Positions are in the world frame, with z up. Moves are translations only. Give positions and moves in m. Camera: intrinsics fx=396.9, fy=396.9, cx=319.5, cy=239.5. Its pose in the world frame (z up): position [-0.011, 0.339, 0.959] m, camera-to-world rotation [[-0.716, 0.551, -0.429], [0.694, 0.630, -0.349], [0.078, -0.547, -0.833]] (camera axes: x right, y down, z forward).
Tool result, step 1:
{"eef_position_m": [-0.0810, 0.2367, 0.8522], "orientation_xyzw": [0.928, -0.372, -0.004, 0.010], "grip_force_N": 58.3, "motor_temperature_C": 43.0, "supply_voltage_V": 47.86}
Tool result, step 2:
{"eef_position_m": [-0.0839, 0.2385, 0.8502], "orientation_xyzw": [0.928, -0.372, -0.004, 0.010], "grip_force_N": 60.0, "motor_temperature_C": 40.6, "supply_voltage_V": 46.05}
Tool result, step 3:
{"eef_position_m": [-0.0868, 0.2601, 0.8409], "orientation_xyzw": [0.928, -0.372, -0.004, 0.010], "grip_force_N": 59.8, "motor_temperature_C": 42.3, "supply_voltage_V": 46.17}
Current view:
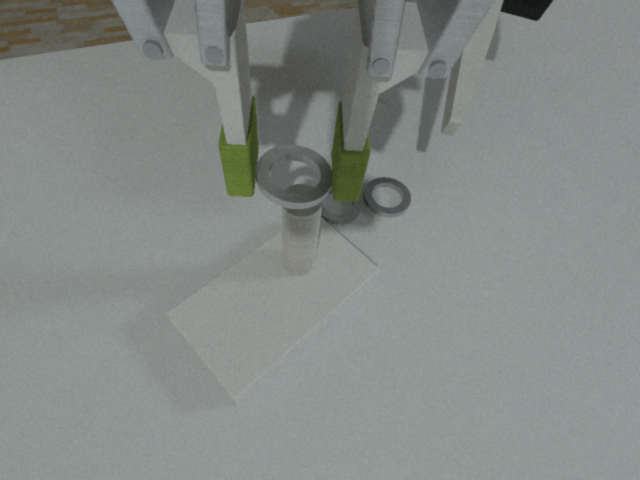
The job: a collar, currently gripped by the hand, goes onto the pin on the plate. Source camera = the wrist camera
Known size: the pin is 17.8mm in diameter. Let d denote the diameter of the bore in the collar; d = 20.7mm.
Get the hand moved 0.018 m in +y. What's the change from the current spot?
[0.0000, 0.0180, 0.0000]

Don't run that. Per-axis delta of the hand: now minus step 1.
[-0.0058, 0.0234, -0.0113]
